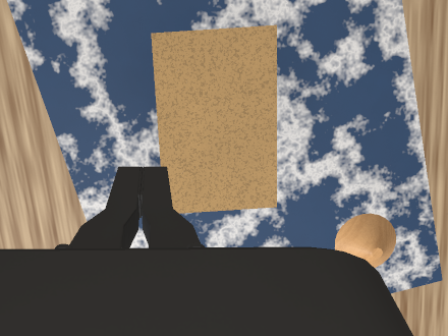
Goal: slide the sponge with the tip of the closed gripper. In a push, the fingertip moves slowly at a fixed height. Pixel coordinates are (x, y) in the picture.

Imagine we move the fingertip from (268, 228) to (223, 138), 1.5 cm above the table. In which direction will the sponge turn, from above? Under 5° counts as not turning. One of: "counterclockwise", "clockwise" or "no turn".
no turn
